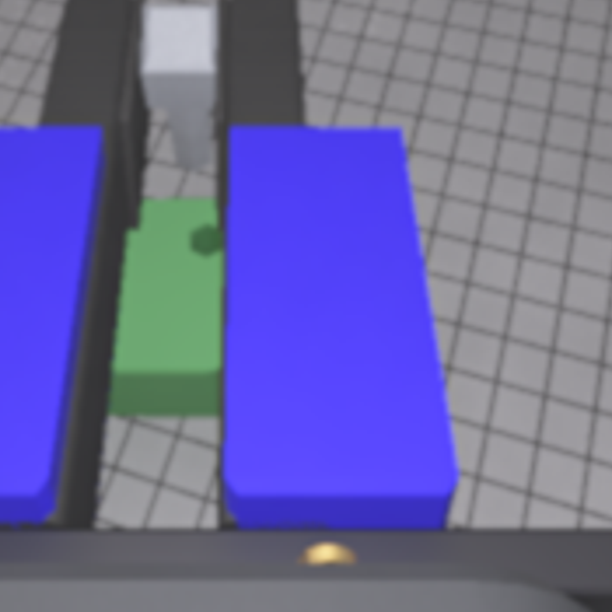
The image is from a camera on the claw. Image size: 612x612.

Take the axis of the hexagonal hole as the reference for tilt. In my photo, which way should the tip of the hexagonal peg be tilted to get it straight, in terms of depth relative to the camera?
Toward the camera
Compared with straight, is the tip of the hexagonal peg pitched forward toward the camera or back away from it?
The tip is pitched back away from the camera.
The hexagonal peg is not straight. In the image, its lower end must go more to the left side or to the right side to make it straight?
right
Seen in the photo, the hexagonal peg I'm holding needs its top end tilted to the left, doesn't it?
Yes
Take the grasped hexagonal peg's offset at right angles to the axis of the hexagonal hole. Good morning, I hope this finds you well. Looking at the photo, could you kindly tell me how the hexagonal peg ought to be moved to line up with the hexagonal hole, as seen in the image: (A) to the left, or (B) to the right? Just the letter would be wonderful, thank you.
A
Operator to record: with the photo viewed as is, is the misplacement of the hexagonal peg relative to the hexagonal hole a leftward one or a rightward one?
Rightward
